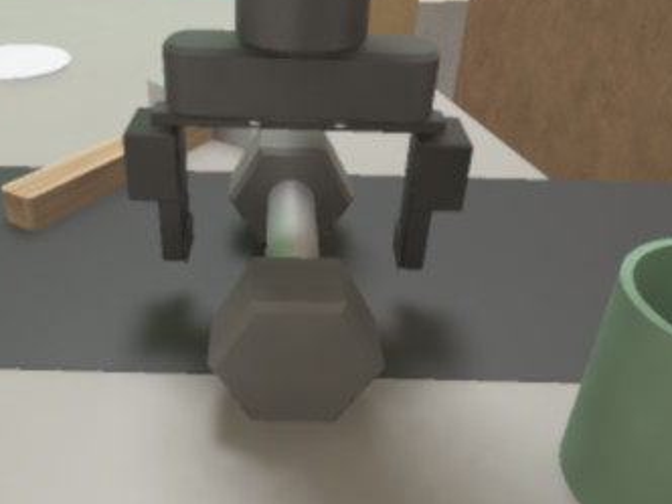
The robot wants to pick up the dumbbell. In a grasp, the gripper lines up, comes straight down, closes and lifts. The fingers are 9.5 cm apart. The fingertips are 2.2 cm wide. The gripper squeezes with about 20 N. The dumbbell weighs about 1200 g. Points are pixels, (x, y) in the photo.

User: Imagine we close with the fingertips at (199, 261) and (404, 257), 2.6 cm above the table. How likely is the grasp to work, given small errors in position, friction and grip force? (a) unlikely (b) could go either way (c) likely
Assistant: c
